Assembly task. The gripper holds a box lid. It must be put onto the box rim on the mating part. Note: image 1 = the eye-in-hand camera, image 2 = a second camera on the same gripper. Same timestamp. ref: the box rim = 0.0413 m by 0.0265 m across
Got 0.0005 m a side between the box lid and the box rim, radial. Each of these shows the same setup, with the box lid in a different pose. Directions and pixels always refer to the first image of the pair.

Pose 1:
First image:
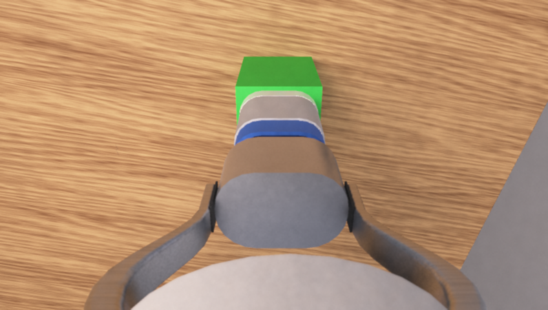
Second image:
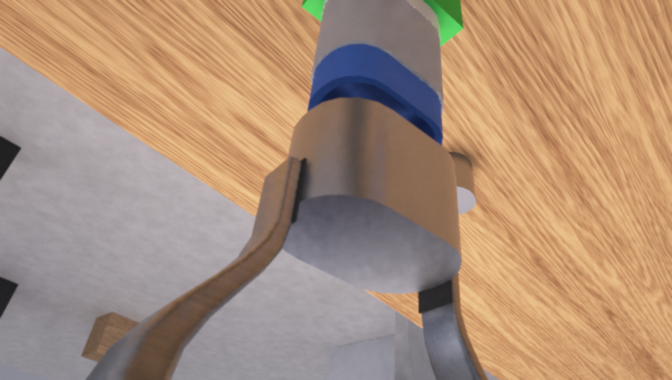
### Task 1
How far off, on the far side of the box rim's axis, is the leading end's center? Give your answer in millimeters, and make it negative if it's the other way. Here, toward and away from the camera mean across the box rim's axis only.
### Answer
0.0
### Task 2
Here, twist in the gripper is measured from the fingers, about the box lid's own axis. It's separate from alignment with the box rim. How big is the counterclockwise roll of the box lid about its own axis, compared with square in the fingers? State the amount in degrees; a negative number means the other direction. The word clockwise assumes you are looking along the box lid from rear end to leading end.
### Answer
0
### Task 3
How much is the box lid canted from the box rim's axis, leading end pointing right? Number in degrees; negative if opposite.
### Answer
0
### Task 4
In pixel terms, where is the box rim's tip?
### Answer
(280, 159)

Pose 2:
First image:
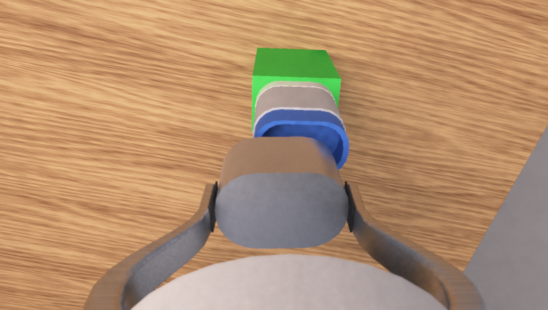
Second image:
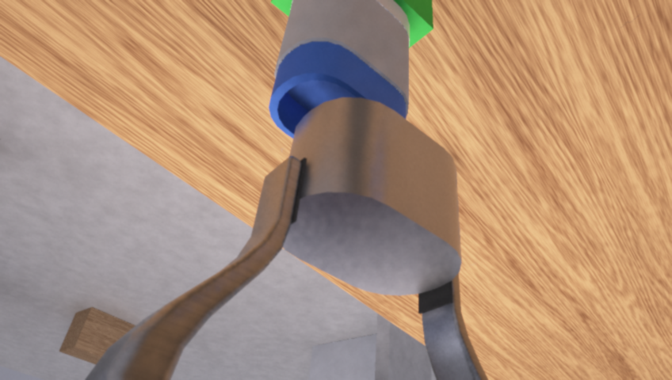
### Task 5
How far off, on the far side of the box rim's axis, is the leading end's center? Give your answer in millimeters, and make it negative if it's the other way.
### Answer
4.8
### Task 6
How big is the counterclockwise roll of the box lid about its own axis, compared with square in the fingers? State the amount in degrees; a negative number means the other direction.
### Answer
0
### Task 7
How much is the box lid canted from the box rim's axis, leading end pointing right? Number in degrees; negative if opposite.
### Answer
-1
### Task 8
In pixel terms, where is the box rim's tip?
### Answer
(300, 149)

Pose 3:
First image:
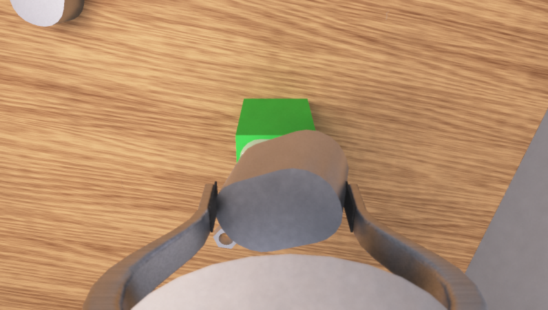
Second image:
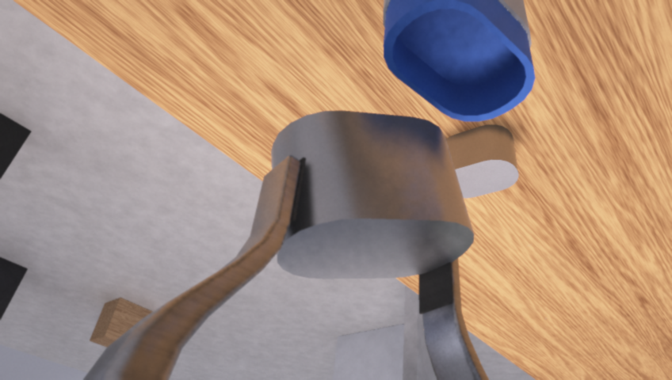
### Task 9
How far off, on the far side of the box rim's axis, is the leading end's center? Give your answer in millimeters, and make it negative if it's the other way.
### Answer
-28.9
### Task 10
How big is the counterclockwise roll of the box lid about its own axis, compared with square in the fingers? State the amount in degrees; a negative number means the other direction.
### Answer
25
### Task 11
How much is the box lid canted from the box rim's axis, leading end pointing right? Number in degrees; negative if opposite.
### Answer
13
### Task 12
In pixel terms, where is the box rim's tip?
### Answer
(276, 210)

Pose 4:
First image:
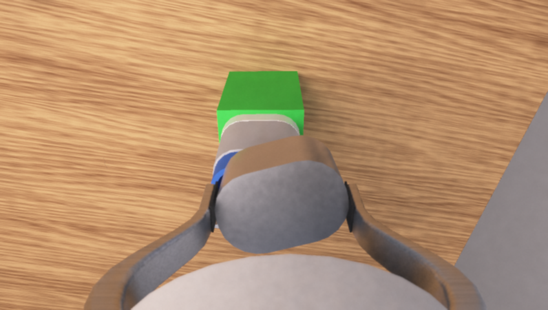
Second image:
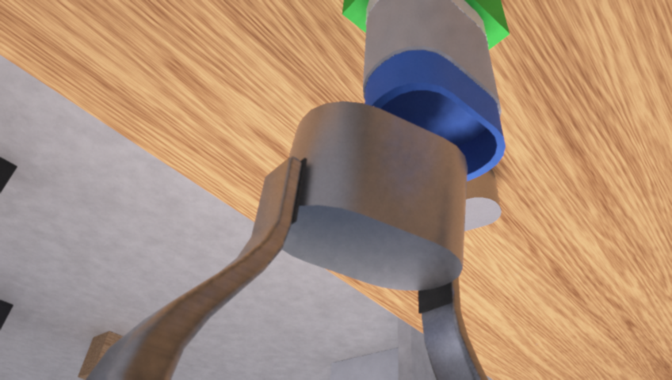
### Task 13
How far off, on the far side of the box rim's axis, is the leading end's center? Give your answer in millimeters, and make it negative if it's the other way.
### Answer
-11.1
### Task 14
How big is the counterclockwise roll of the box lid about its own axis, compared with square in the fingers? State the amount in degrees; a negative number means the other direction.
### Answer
15
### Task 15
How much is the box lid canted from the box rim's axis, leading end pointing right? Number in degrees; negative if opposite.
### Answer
0
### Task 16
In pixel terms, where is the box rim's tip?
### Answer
(257, 191)
